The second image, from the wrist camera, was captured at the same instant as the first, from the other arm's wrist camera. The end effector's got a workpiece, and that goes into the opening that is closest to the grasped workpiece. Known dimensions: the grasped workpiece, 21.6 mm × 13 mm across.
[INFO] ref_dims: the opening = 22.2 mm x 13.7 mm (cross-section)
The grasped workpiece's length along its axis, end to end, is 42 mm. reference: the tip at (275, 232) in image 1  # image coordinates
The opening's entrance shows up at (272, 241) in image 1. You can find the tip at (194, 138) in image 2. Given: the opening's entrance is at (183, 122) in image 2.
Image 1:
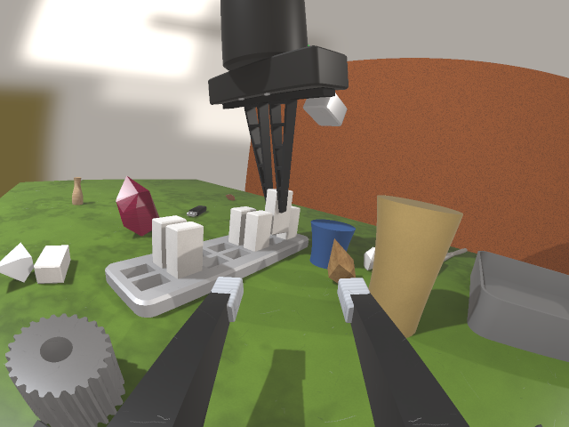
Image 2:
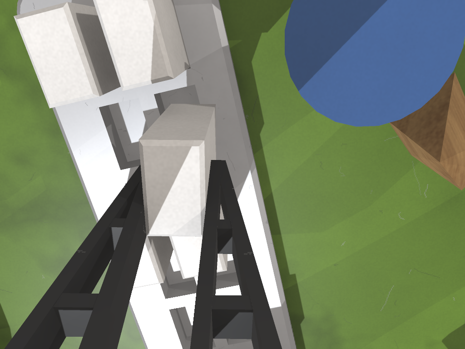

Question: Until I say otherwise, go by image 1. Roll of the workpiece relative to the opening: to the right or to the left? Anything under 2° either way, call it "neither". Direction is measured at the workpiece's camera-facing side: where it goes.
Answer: left
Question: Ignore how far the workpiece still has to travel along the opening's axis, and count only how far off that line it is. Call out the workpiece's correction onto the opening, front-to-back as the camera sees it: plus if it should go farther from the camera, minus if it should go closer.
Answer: +5.1 mm
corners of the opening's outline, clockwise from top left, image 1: (260, 241), (273, 237), (284, 240), (272, 245)
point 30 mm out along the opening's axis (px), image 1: (276, 212)
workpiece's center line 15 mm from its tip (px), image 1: (277, 217)
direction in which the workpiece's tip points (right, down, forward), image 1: [-0.12, 0.97, 0.19]
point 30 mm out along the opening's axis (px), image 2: (168, 147)
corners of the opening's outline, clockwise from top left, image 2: (153, 94), (194, 84), (211, 149), (172, 158)
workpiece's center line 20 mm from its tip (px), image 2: (186, 159)
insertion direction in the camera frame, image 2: [0.01, -0.34, 0.94]
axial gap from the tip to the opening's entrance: 11.3 mm
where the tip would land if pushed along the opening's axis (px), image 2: (198, 130)
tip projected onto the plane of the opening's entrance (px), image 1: (274, 243)
